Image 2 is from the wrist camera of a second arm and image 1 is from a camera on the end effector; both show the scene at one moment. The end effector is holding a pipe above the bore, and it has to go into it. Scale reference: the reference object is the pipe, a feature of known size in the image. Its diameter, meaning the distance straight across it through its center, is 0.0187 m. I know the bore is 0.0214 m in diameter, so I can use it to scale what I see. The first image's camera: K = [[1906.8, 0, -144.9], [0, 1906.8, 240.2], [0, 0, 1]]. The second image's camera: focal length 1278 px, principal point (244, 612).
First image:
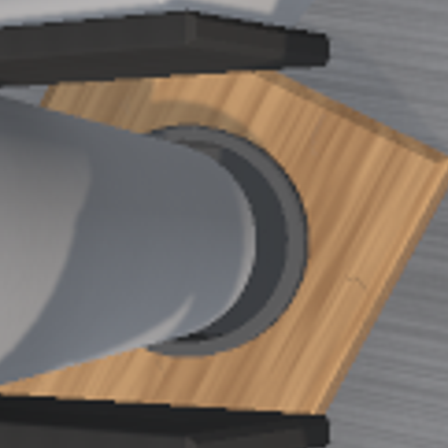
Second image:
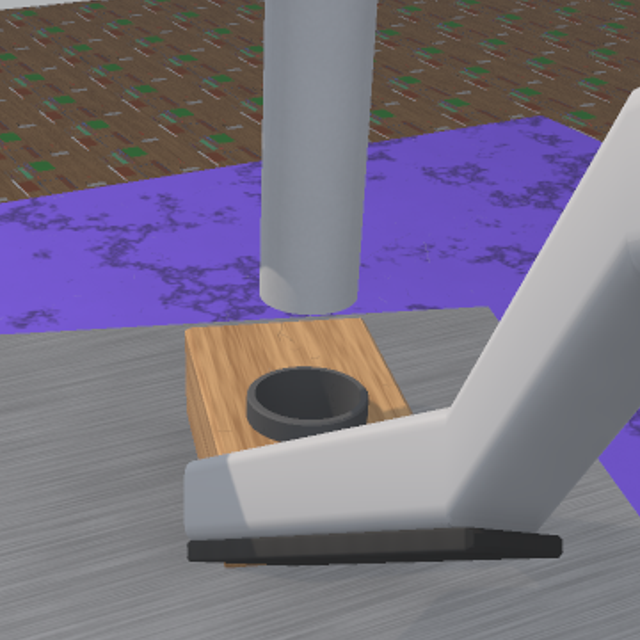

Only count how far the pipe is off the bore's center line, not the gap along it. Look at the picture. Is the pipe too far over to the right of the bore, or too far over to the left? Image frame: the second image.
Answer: left

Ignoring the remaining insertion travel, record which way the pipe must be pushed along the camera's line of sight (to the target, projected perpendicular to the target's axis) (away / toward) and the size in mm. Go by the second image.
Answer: Away, 0.7 mm

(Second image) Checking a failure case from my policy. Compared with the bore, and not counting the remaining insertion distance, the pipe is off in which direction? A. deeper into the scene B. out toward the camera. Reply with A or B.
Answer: B
